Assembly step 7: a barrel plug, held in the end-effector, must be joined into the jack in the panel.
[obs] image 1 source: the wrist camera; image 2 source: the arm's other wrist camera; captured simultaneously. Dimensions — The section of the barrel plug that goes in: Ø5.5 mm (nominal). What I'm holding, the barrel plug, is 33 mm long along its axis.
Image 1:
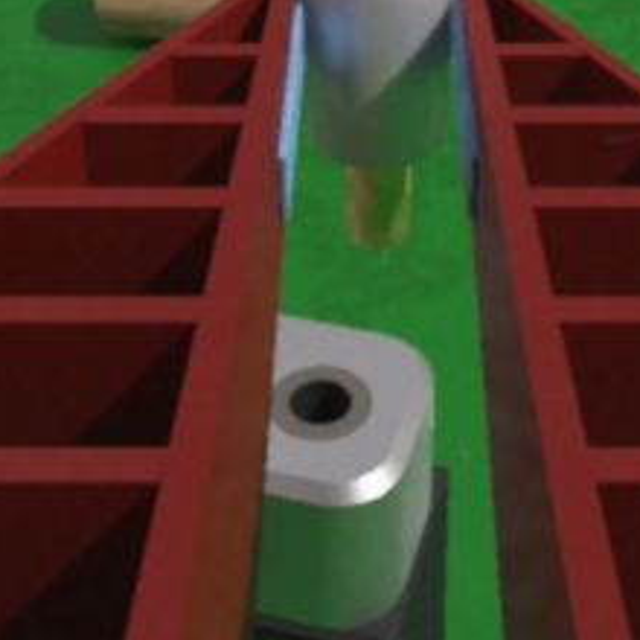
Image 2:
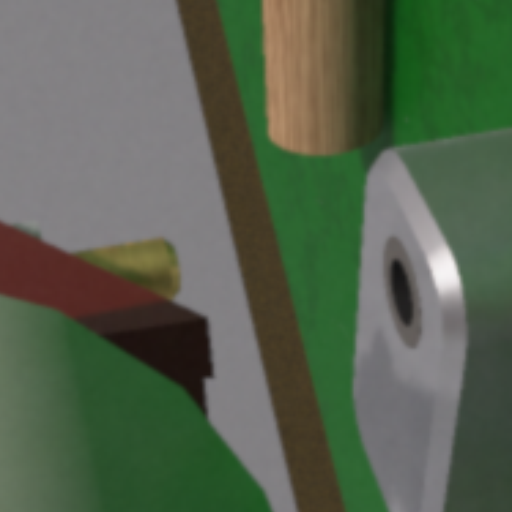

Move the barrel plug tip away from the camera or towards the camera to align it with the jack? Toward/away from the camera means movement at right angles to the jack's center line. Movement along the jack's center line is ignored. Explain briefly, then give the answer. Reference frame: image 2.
Image 2: tip at (176, 267), jack at (402, 292)
Image 1: tip at (378, 235), jack at (320, 402)
Let g be the gap along the axis, d the offset away from image 2's camera, and s the offset downward in image 2
s ≈ -5.2 mm
In image 2 it looks 17.5 mm out along the axis: 0.97 g + 0.26 d + 0.01 s = 17.5
In image 1 it looks 5.5 mm across the axis (right is positive): -0.43 d - 0.9 s = 5.5
Solving: g = 18.6 mm, d = -1.9 mm
So: Away
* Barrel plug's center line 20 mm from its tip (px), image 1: (378, 37)
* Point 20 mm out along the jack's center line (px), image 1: (316, 228)
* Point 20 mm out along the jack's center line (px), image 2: (168, 329)
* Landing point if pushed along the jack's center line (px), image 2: (396, 231)
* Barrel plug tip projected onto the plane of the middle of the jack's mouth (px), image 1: (378, 395)
